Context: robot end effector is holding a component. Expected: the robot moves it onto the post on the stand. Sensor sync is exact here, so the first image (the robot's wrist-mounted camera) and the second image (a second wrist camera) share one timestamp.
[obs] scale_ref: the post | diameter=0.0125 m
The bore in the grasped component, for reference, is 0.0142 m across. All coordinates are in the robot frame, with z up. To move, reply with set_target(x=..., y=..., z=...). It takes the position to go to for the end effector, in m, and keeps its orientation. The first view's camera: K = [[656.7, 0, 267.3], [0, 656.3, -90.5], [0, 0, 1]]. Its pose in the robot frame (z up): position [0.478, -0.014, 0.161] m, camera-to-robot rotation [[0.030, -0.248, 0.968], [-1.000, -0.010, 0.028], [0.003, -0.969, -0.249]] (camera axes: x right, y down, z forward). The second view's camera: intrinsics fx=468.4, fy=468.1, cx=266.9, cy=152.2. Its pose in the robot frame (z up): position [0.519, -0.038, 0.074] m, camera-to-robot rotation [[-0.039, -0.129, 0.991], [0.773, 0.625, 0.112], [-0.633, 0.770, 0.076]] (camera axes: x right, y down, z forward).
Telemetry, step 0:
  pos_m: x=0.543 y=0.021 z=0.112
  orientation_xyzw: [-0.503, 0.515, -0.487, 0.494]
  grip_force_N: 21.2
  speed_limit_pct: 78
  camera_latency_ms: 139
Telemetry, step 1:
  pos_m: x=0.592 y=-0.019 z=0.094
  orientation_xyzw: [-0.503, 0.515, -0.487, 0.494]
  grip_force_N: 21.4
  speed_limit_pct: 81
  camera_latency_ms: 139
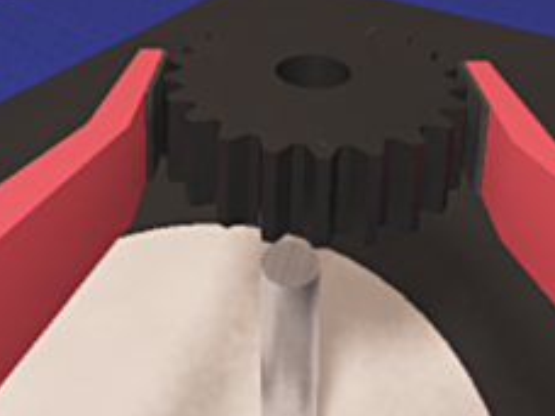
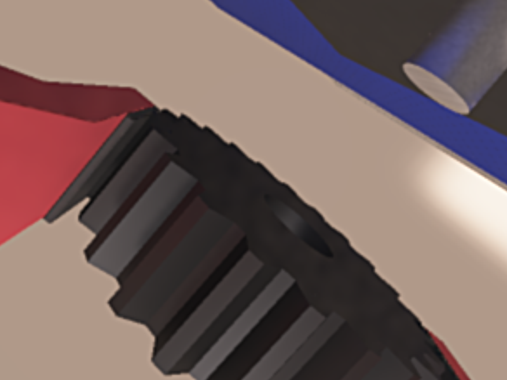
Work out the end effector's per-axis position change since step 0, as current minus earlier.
x=0.049 y=-0.040 z=-0.018

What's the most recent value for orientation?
[-0.503, 0.515, -0.487, 0.494]

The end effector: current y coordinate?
-0.019
